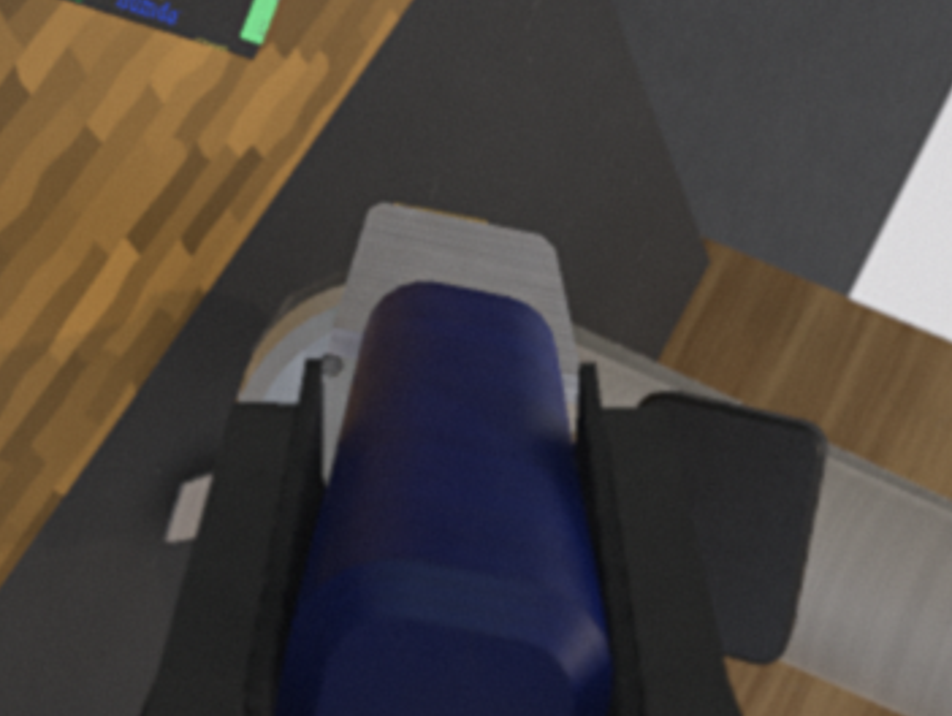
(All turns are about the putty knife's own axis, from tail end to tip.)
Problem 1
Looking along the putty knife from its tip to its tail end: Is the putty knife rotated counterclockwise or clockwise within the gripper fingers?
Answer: Counterclockwise
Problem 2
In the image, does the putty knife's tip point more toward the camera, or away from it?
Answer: Away
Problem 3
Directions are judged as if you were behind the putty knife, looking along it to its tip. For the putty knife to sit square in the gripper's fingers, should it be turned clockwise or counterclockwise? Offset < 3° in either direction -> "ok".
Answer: Counterclockwise
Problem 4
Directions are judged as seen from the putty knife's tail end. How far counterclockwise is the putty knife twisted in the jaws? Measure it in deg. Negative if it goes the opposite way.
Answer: -11
